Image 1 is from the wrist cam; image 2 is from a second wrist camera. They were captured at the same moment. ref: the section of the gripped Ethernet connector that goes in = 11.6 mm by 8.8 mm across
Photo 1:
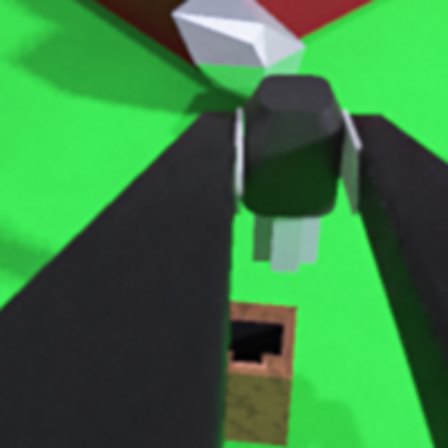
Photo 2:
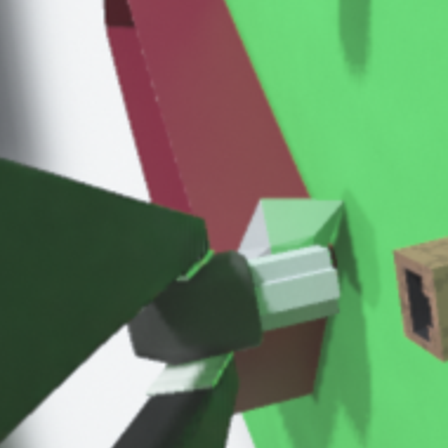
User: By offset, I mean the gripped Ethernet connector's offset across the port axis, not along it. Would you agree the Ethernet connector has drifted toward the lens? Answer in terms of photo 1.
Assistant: No
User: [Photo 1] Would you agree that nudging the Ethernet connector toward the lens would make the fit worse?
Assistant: No
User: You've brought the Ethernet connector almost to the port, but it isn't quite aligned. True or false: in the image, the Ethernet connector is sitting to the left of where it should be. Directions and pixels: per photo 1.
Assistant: False
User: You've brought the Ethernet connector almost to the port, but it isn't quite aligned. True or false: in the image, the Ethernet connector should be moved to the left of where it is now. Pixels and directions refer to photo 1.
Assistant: True
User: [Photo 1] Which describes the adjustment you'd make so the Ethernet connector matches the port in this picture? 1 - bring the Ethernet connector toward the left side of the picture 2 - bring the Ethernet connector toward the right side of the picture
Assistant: 1
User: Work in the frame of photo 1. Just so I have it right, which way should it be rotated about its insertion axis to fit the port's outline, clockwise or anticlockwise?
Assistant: Clockwise
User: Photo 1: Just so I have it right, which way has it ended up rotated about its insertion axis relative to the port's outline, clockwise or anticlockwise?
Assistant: Anticlockwise
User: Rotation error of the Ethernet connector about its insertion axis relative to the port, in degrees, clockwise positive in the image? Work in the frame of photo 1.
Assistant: -5
